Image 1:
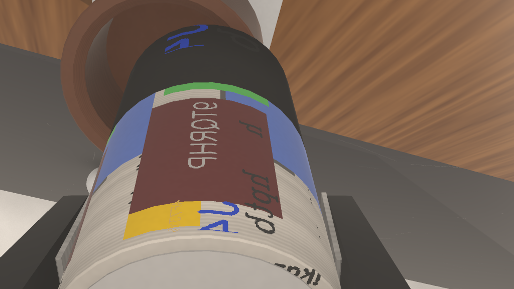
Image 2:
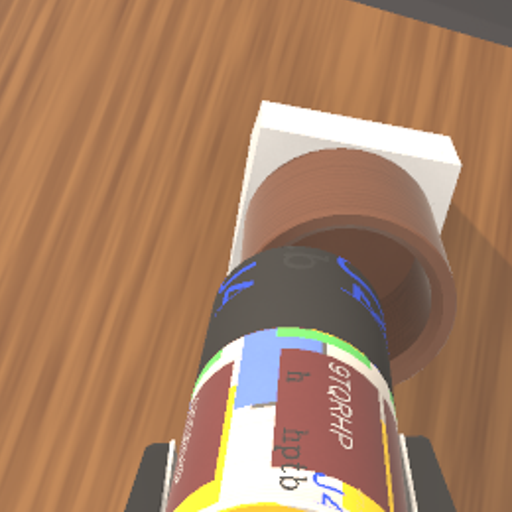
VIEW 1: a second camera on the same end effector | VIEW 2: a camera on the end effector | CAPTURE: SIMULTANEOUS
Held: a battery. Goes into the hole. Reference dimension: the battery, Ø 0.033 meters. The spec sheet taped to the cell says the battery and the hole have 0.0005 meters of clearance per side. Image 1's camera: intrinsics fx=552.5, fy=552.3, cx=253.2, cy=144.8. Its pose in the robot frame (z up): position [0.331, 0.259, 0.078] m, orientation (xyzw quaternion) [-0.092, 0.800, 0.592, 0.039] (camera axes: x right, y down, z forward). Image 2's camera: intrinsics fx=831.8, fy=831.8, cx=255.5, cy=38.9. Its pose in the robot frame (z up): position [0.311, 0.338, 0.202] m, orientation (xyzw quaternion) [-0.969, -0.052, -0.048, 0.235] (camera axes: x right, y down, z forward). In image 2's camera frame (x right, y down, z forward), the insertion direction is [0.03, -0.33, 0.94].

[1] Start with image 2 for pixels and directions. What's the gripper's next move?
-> Tilt the battery's back end 2.3 degrees right and 4.7 degrees away from the camera, pivoting on its tip. Shift the battery 10 mm right and 2 mm away from the camera. Then push it straight in.
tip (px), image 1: [208, 102]
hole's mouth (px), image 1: [164, 86]
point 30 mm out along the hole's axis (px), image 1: [139, 150]
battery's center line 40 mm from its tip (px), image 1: [204, 229]
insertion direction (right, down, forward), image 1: [-0.01, -0.45, 0.89]
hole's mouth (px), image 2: [346, 308]
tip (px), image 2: [297, 322]
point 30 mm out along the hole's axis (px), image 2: [359, 424]
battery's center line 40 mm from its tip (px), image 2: [288, 483]
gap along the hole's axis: 6 mm
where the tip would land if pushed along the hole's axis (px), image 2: [297, 303]
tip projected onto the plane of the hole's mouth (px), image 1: [210, 92]
